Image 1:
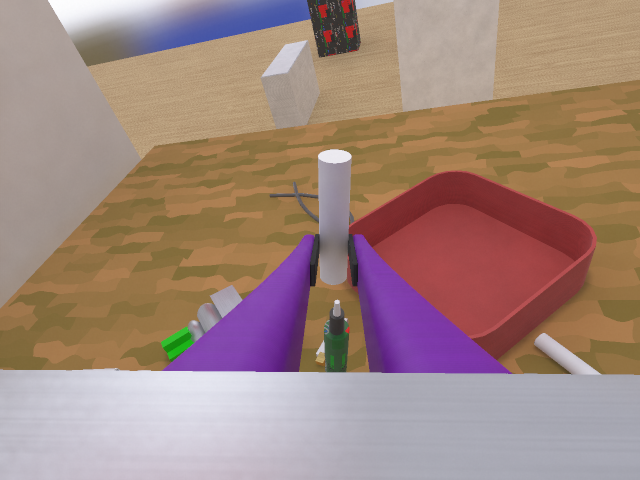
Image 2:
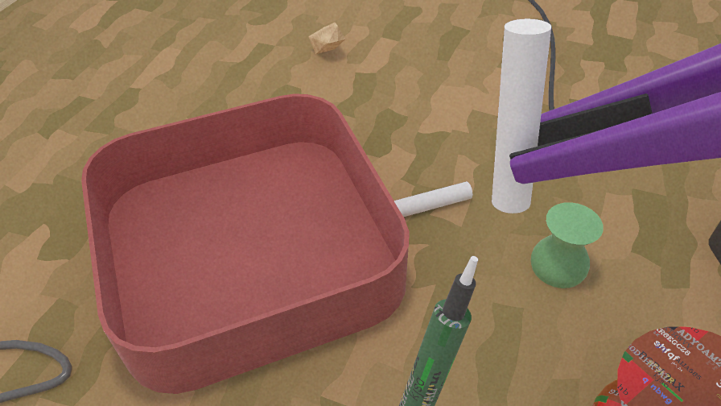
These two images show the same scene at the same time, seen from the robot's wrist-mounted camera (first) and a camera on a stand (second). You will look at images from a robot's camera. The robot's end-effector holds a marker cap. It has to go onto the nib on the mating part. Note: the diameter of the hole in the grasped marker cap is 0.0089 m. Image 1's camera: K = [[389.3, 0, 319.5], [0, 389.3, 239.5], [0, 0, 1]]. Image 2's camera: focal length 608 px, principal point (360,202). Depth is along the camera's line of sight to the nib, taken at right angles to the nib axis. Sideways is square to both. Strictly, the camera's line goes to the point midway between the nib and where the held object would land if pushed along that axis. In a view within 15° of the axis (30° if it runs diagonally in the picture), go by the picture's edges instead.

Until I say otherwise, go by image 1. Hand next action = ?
Tilt the marker cap's rear end 14° toward the camera, pivoting on its leading end. Move the marker cap 1.8 mm right and 3.8 mm away from the camera. Then slide it straight on.
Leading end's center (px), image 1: (333,276)
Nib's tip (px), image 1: (337,301)
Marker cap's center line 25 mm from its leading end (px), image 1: (333,227)
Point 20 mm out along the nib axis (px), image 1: (337,278)
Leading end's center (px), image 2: (510,202)
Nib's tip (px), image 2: (474,258)
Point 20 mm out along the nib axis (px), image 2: (492,212)
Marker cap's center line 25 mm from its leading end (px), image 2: (517,129)
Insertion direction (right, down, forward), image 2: [-0.17, 0.78, 0.61]
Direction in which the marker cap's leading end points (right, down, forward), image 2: [0.06, 0.82, 0.57]
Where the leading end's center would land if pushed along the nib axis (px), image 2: (485,265)
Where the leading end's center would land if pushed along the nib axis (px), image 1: (333,308)
